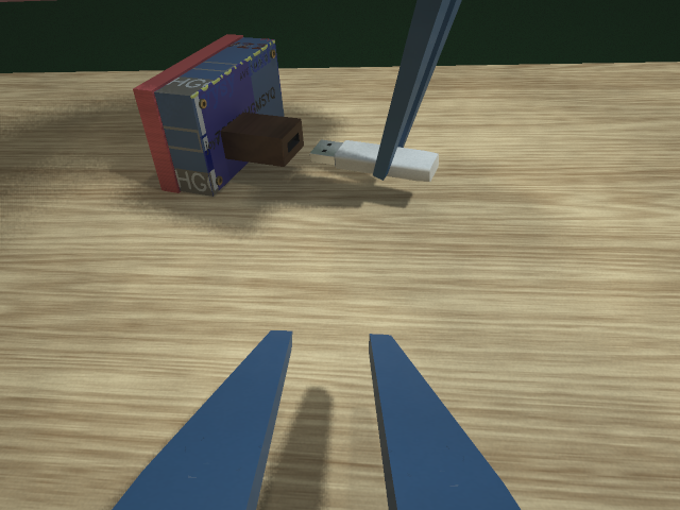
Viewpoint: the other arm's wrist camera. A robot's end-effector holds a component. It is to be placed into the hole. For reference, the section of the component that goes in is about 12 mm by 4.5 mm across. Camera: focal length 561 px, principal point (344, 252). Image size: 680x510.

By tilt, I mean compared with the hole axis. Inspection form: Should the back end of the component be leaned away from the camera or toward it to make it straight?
The back end should be leaned 2° away from the camera.
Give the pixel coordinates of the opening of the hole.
(293, 142)
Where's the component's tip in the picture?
(315, 150)
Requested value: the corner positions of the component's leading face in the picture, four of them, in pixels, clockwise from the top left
(320, 139), (321, 148), (310, 161), (309, 153)
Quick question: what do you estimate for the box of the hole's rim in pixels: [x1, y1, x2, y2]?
[287, 132, 299, 153]
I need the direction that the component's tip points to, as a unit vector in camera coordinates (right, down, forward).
[-0.92, -0.19, 0.34]
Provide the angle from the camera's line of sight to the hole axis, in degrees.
65
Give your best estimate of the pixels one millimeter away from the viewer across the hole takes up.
0.9
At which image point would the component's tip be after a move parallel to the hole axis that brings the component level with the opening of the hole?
(289, 147)
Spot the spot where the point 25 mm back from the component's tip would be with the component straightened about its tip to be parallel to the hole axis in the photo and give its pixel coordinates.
(369, 157)
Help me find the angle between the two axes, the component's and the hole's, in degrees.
2
